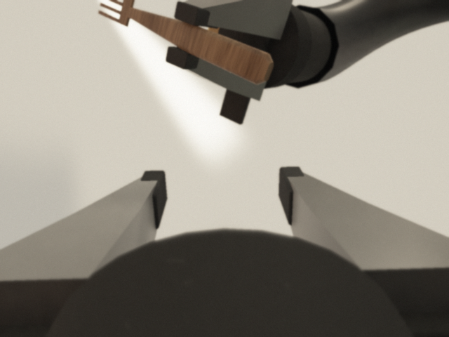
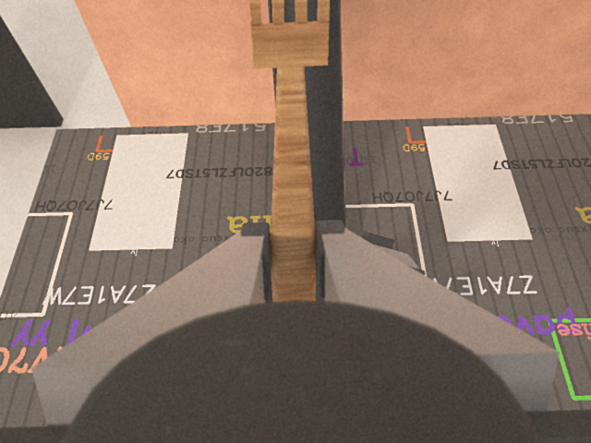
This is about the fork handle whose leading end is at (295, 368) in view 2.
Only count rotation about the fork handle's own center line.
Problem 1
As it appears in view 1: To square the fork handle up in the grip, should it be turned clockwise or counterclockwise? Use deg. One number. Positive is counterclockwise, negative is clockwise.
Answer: +6
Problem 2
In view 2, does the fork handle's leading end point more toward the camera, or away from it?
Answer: Away
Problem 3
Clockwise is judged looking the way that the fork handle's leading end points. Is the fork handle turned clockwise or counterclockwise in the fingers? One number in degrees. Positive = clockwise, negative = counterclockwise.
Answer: -6
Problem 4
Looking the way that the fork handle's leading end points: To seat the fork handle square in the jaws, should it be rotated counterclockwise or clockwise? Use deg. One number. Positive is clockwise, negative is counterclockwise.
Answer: +6
